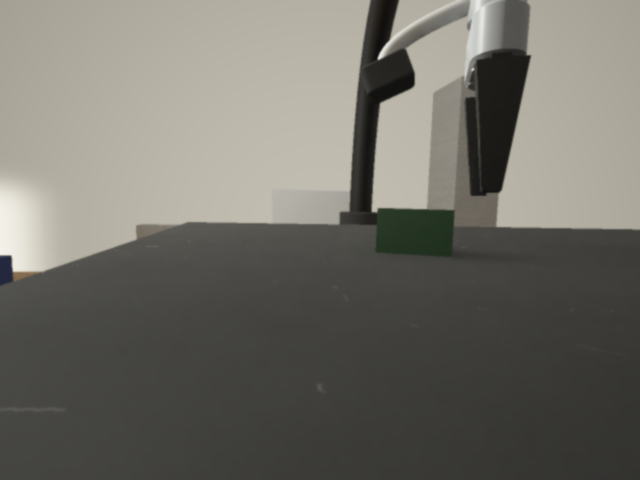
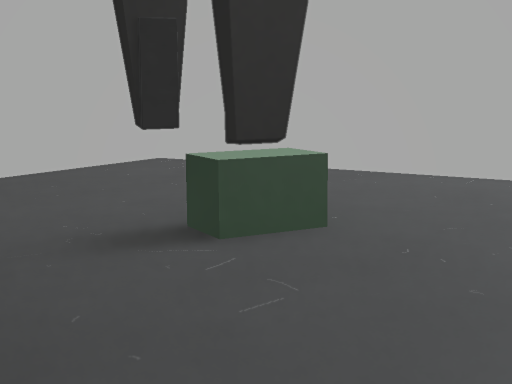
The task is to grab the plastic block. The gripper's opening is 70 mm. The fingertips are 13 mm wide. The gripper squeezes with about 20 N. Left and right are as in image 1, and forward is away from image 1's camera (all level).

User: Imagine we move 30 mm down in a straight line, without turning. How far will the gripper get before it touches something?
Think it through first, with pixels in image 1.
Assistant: Path of the gripper's tip: (483, 194) to (481, 230)
Height above the table: 44 mm to 14 mm
Nothing is in the way.
Answer: All the way
